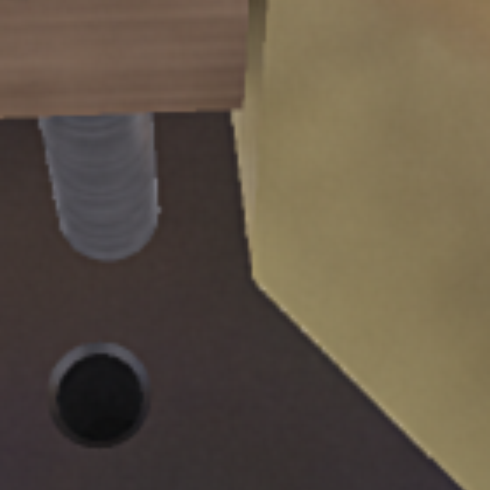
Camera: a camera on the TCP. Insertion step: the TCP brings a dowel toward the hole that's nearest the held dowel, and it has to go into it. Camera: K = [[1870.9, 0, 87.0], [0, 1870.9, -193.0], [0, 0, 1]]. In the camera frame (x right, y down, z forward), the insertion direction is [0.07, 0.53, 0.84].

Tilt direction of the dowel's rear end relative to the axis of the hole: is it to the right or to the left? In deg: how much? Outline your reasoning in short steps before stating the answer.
Tip at (108, 211)
30 mm back along its center line: (83, 18)
If it were straight, that would be at (76, 15)
The difference has a component of 6.4 px to the right
At about 18.63 px/mm, that's 6.4 / 18.63 = 0.3 mm
Its rear end leans asin(0.3 / 30) = 1° that way, so its tip points to the left
=> Right, 1°
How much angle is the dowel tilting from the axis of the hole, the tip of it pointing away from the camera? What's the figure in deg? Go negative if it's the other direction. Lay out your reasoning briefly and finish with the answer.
If it were straight, the dowel would be seen about 20° from end-on
It's seen about 20° from end-on
Its rear end leans 20 - 20 = 0°
=> 0
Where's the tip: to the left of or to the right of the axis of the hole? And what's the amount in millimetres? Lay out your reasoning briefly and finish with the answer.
Tip at (108, 211), hole at (99, 394)
Gap along the axis ≈ 41.8 mm
Pushed straight in, it lands at (136, 382)
Its miss has a component of 38.8 px to the right
Scale that way ≈ 11.64 px/mm
Offset = 38.8 / 11.64 = 3.3 mm
=> Right, 3.3 mm
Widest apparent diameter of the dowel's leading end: 100 px
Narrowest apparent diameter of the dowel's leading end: 95 px
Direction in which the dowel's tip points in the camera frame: [0.05, 0.53, 0.85]
